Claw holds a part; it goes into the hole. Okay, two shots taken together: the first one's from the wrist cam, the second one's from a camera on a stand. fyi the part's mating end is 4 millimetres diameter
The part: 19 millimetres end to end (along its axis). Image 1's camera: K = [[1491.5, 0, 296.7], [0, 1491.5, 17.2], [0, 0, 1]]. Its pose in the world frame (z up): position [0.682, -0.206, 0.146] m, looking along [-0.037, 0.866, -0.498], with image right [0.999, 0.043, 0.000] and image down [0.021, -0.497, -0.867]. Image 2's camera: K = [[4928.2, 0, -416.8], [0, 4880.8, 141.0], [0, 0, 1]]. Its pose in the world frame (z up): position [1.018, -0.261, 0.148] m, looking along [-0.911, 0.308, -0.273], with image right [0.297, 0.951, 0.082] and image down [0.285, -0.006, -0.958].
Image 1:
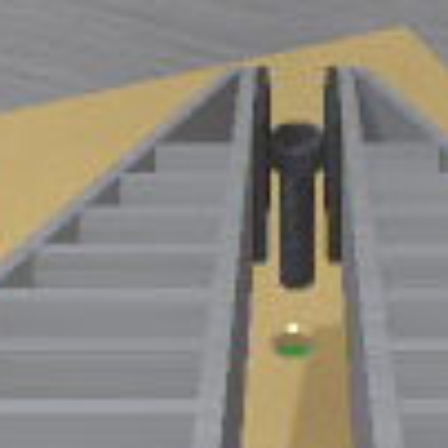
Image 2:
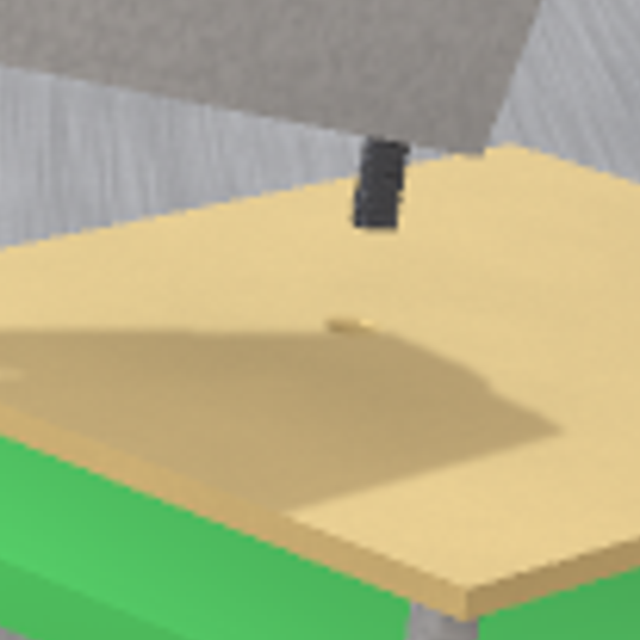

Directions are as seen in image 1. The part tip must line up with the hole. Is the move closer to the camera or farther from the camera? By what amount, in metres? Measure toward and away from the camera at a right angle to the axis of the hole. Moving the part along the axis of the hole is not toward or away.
closer, 0.0003 m
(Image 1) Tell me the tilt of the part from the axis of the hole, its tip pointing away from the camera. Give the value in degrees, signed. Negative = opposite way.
-2
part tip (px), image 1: [296, 280]
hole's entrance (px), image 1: [292, 342]
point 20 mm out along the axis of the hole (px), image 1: [292, 200]
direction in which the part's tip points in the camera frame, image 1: [0.00, 0.88, 0.47]
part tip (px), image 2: [372, 225]
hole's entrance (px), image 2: [353, 325]
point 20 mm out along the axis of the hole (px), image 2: [384, 91]
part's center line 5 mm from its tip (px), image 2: [382, 166]
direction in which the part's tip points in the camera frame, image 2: [-0.12, 0.96, 0.26]
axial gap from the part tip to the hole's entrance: 0.0088 m
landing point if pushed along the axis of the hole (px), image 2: [359, 327]
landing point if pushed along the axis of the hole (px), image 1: [296, 340]
